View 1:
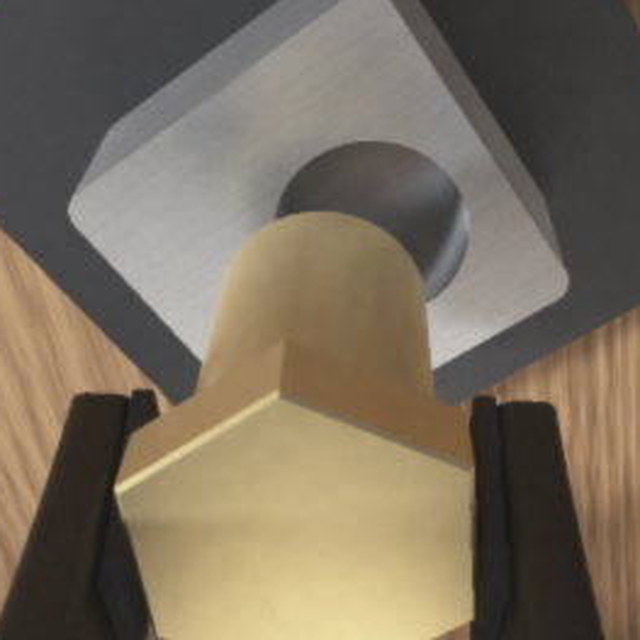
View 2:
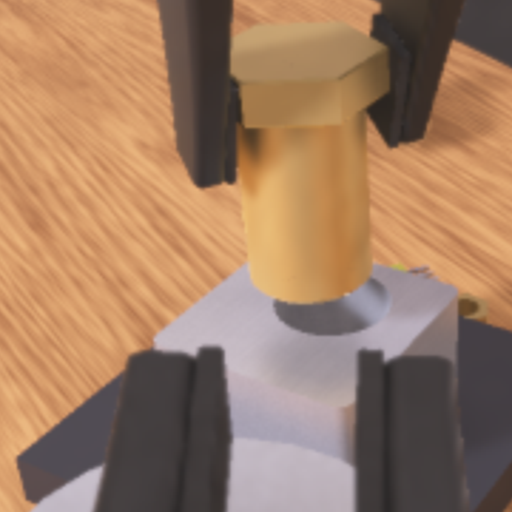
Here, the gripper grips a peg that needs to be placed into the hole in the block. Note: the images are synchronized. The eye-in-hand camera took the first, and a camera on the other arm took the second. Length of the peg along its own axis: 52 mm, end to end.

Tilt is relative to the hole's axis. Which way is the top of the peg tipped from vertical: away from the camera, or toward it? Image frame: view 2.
away
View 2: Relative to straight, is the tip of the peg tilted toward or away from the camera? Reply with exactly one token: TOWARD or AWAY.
TOWARD
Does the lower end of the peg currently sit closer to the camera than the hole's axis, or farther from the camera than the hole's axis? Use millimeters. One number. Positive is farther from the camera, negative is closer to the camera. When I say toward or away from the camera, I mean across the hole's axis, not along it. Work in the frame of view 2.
-6.3
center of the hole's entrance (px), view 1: (371, 235)
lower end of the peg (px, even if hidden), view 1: (323, 302)
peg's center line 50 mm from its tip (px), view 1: (304, 547)
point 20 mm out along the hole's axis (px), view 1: (371, 306)
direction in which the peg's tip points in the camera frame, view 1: [0.01, -0.57, 0.82]
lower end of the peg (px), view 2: (311, 275)
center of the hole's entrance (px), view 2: (332, 302)
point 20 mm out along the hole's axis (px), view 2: (328, 227)
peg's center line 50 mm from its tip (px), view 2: (295, 57)
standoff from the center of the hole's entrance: 11.6 mm
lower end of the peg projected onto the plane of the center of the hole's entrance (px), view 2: (314, 318)
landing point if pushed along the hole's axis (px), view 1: (326, 262)
